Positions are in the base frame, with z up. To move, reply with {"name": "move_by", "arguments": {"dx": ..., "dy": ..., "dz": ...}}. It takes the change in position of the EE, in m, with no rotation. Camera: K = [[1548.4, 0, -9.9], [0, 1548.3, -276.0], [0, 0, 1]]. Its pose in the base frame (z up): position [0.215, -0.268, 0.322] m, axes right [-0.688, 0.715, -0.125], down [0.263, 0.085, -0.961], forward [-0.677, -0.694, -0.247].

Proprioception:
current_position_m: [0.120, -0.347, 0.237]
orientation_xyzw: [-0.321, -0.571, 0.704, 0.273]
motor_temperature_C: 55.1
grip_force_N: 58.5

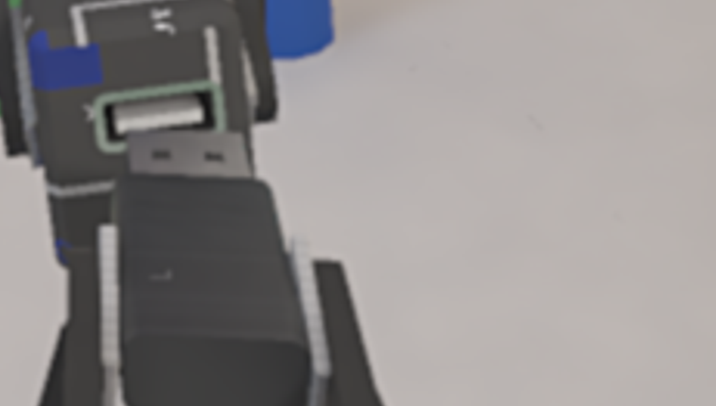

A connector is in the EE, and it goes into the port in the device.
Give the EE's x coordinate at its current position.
0.120

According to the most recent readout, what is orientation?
[-0.321, -0.571, 0.704, 0.273]

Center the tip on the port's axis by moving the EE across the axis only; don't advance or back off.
{"name": "move_by", "arguments": {"dx": 0.001, "dy": -0.001, "dz": -0.002}}

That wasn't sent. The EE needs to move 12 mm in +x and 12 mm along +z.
{"name": "move_by", "arguments": {"dx": 0.012, "dy": 0.000, "dz": 0.012}}
